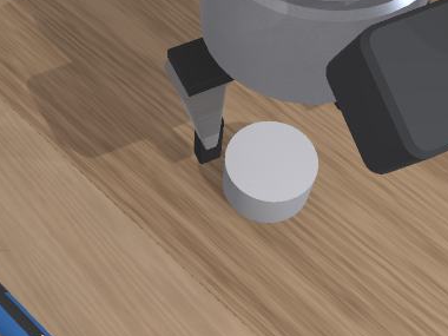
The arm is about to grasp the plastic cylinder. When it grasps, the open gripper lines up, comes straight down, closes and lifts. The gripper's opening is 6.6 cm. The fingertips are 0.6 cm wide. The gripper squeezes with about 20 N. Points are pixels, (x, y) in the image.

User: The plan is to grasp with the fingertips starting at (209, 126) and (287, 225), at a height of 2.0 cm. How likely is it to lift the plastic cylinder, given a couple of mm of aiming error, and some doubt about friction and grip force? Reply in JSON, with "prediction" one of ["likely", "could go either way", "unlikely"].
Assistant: {"prediction": "could go either way"}
